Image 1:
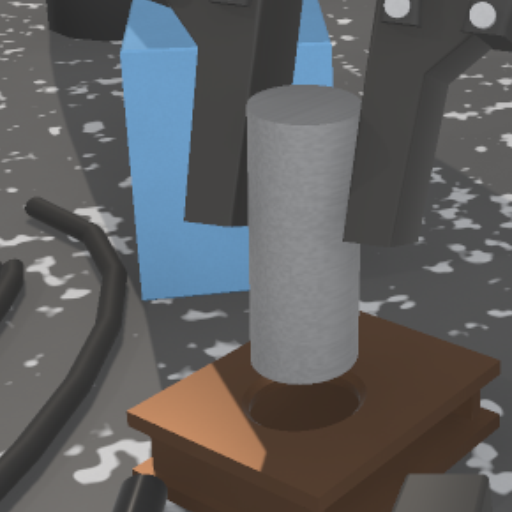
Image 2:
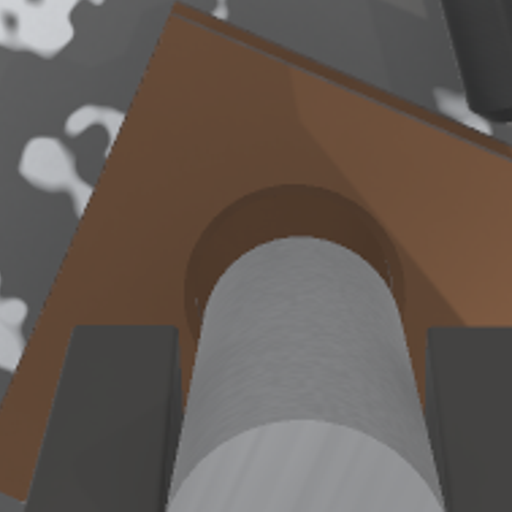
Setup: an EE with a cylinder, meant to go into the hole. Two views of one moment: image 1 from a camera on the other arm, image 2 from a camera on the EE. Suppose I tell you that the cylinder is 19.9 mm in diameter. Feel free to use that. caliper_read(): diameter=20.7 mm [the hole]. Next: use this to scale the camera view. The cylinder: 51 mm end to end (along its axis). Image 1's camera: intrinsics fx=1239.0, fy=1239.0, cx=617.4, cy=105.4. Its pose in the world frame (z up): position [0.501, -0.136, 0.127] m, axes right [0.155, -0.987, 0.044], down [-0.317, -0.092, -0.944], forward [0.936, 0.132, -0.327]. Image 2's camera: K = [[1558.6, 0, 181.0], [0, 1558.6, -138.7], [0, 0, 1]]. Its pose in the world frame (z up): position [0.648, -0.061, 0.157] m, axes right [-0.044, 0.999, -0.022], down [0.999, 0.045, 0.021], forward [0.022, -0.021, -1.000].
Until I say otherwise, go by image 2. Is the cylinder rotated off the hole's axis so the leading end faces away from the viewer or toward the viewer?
Away
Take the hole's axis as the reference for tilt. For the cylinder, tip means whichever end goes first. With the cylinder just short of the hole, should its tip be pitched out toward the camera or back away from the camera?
Out toward the camera
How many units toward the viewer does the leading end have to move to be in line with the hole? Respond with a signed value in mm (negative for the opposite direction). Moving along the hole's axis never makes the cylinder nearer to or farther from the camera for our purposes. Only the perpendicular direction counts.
2
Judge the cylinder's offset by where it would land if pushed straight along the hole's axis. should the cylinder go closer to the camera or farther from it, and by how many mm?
closer to the camera, 2 mm
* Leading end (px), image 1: (304, 354)
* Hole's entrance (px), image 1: (304, 396)
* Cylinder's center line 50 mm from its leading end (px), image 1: (305, 111)
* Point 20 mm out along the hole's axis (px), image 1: (300, 303)
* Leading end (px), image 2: (301, 336)
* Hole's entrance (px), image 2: (294, 294)
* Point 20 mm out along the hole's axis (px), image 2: (305, 359)
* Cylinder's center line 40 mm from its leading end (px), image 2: (304, 499)
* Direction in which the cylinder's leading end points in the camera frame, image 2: [0.07, 0.00, 1.00]
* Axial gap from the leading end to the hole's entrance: 8 mm
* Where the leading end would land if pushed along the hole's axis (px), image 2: (297, 311)
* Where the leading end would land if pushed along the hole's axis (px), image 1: (306, 391)
